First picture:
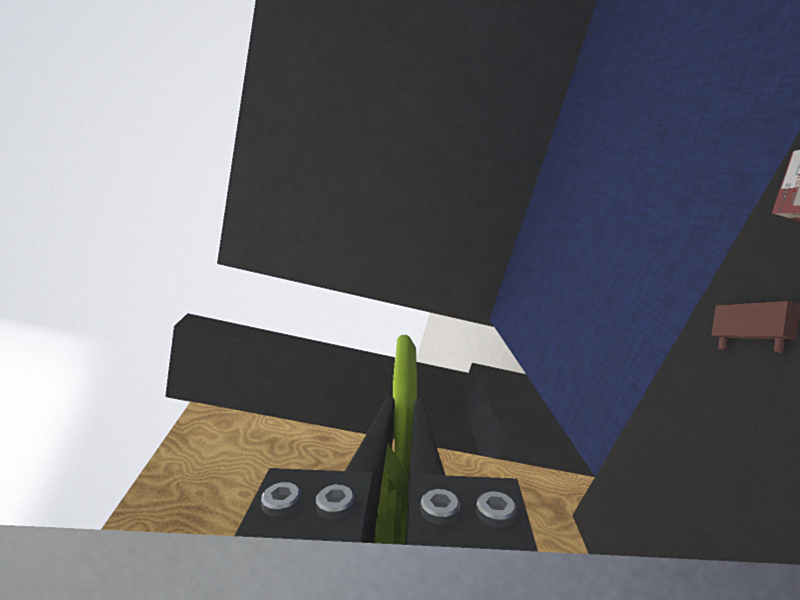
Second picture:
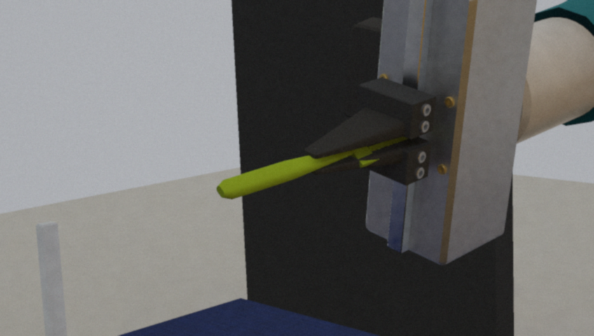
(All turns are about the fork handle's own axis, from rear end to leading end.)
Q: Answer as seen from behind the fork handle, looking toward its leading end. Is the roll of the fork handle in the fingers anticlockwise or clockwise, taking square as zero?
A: Anticlockwise
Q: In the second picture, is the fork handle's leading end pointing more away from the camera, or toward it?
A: Toward
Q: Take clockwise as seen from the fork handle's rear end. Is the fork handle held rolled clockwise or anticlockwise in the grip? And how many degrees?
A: Anticlockwise, 30°
